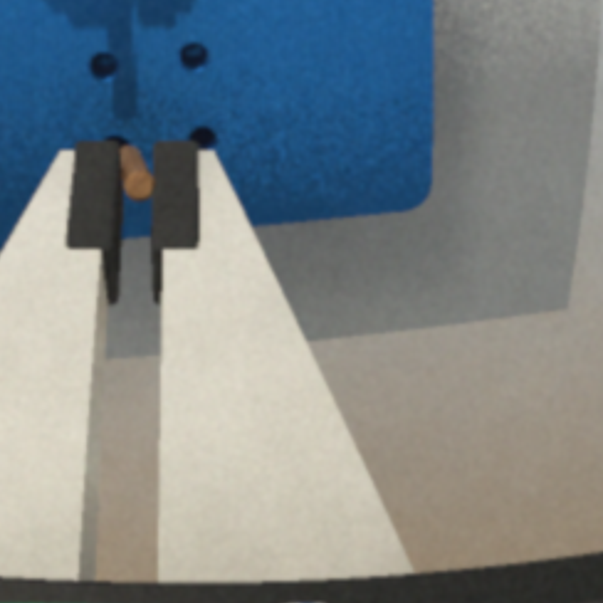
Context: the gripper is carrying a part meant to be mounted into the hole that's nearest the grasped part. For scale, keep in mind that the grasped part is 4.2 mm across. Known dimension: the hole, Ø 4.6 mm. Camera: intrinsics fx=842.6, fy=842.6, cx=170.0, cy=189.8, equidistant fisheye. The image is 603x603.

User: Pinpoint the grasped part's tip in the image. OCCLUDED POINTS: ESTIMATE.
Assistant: (128, 157)
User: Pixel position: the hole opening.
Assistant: (115, 149)
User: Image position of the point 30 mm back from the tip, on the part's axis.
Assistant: (140, 186)
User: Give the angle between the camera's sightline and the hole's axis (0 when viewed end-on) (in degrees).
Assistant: 24.9 deg
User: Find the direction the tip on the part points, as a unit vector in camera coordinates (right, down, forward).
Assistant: [-0.10, -0.17, 0.98]
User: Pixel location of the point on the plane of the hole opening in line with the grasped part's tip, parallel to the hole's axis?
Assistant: (130, 145)
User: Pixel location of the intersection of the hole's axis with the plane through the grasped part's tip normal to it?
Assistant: (113, 161)
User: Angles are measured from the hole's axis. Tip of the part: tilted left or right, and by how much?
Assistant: Left by 3.6°
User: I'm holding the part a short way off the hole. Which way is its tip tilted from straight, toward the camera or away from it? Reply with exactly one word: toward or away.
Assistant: away
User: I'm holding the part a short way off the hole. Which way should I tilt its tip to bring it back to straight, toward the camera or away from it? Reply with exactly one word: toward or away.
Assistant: toward
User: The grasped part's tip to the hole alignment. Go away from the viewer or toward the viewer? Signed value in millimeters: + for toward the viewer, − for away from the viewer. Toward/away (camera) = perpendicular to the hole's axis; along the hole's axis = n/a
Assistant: -1.1
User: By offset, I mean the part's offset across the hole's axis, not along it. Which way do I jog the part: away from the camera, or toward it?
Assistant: away
